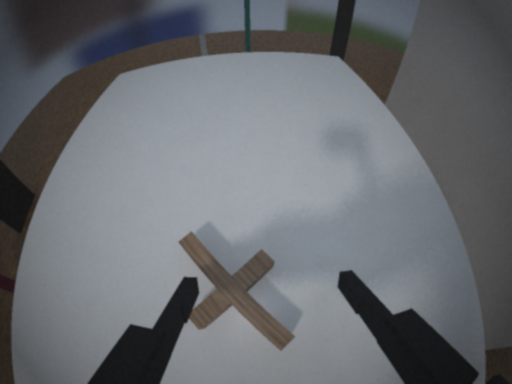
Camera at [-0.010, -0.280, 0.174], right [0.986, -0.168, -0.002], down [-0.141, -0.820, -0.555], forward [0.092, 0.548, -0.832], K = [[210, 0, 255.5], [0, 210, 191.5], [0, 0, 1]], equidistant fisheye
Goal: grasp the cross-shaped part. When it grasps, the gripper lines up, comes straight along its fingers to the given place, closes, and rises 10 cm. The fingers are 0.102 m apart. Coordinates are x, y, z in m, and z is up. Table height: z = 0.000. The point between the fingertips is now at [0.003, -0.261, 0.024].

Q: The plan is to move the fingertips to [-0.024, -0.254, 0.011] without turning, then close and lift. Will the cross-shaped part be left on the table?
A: No.
